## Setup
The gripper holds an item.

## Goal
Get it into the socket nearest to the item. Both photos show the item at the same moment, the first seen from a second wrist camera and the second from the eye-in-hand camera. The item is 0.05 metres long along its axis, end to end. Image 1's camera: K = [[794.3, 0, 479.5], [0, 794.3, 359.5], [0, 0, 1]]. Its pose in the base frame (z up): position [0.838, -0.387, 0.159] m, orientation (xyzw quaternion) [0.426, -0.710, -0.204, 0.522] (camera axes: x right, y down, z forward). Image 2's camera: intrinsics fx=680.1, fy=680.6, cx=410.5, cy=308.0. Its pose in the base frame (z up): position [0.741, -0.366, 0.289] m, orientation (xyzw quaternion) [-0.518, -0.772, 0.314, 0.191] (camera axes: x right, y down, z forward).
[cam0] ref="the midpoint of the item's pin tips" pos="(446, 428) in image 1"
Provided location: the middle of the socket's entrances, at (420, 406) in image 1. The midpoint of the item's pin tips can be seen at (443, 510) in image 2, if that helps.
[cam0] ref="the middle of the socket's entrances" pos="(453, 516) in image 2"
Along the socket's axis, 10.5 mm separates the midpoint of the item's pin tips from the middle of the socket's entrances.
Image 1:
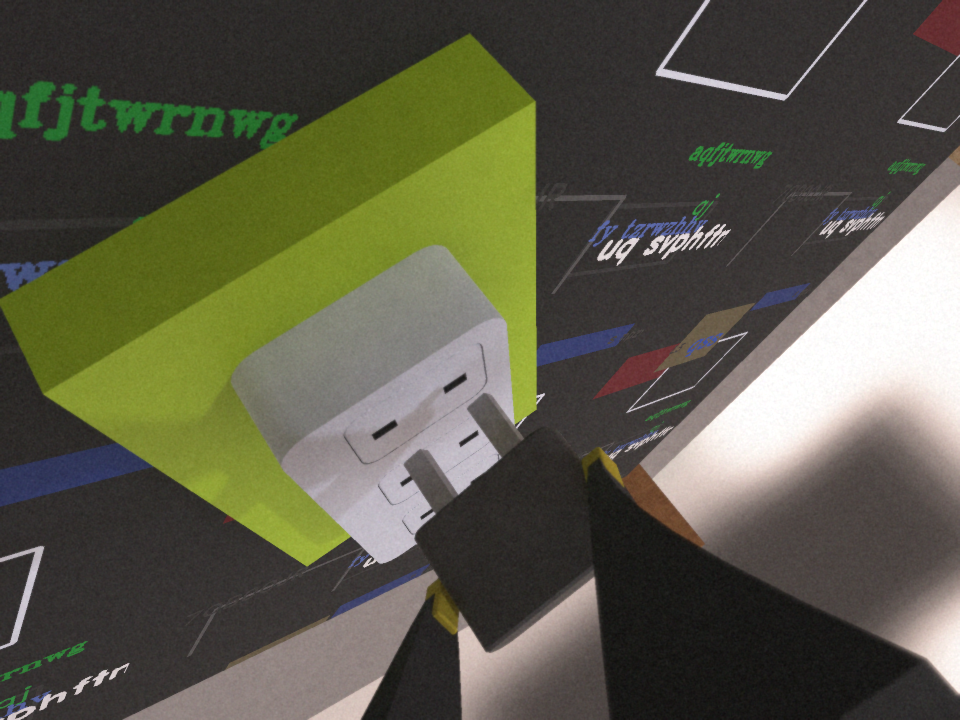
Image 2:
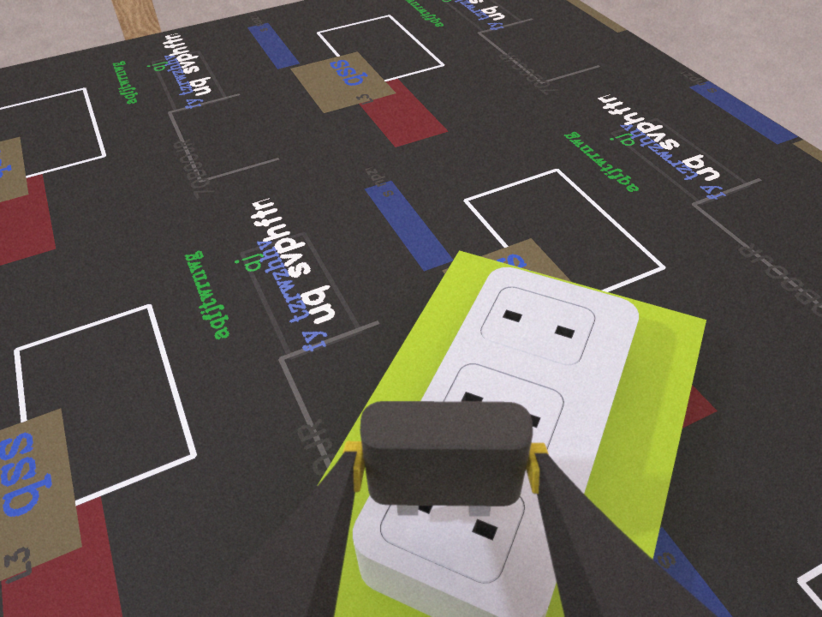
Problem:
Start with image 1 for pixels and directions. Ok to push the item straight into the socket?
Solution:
Not yet. Turn the item 23° clockwise, as seen from its back end. Move the item 2.1 mm left and 4.0 mm farther from the camera. Then guide it straight in.
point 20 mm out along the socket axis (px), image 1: (463, 466)
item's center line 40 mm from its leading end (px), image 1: (538, 561)
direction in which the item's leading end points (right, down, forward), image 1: [-0.55, -0.74, 0.38]
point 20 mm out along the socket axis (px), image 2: (453, 486)
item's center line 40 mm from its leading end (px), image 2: (445, 442)
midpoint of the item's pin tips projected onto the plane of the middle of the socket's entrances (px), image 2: (443, 525)
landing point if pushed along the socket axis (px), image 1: (423, 397)
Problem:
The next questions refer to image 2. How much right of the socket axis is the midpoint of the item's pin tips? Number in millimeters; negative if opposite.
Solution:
-3.1
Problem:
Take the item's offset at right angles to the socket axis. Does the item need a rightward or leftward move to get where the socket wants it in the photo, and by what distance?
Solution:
Rightward, 3.1 mm
